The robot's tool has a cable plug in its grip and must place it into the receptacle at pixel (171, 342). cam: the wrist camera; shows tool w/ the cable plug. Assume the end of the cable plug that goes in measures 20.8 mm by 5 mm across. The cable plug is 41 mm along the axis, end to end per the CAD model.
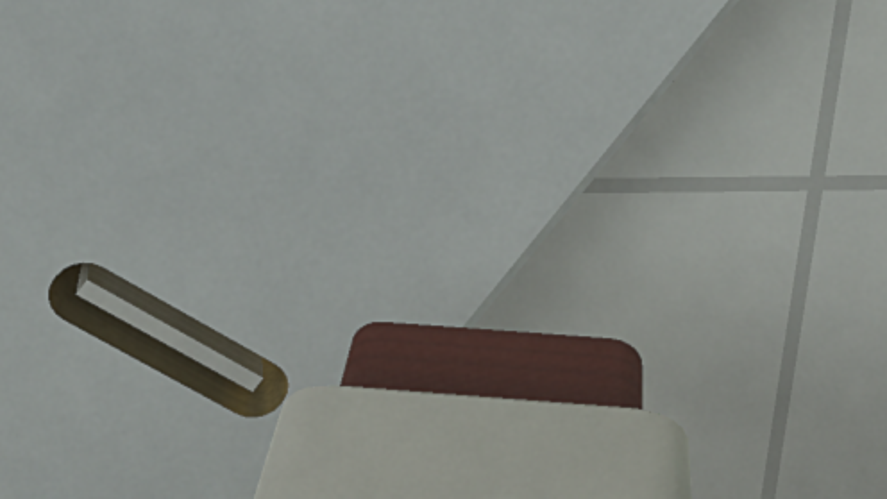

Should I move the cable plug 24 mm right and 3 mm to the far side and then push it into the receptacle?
No. That move goes the wrong way. Swing the cable plug's tail end 16° right and 7° to the near side, pivoting on its tip. Roll it 38° clockwise, as seen from its tail end. Move the cable plug 24 mm left and 3 mm to the far side. Then slide it straight in.

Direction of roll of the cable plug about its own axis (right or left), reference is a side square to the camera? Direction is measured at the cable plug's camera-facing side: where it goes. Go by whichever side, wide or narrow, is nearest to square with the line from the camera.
left
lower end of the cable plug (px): (495,355)
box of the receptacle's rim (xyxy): [48, 262, 287, 417]
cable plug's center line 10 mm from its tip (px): (483,456)
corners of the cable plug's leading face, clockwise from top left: (352,317), (643,338), (638,393), (354,371)
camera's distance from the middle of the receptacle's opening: 12.0 cm
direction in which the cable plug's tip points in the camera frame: [0.10, -0.45, 0.89]
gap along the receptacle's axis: 14 mm
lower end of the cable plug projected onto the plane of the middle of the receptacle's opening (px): (464,259)
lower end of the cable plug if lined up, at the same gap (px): (165,450)
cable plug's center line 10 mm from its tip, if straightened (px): (523,438)
